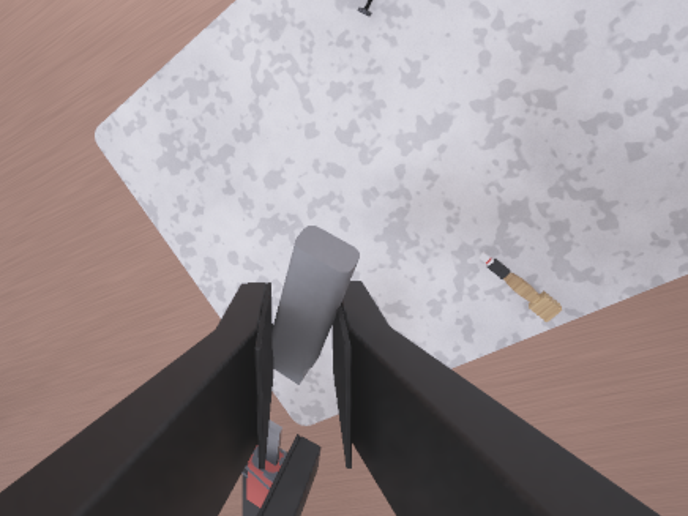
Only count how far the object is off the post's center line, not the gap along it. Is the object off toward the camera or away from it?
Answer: away
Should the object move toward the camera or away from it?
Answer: toward
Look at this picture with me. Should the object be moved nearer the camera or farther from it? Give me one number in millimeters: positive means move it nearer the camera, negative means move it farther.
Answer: +4.6 mm
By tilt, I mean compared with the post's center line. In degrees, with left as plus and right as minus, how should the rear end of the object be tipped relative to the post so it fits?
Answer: +6°
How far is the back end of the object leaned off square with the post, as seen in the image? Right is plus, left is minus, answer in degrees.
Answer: 6°
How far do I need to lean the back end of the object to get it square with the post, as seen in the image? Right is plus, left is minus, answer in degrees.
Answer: -6°
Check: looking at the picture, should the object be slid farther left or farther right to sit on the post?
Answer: Farther left
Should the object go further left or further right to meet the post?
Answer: left
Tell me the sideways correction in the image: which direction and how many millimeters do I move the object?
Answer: Left, 2.4 mm
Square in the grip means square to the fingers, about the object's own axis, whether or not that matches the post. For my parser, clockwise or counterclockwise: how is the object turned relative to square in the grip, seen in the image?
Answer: clockwise
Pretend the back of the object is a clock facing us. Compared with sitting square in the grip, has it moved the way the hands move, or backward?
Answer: It has moved the way the hands move, 31°.
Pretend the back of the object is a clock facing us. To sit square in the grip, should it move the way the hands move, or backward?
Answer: It should move backward, 31°.
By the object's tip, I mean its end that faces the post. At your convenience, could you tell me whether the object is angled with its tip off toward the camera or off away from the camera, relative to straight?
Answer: Away
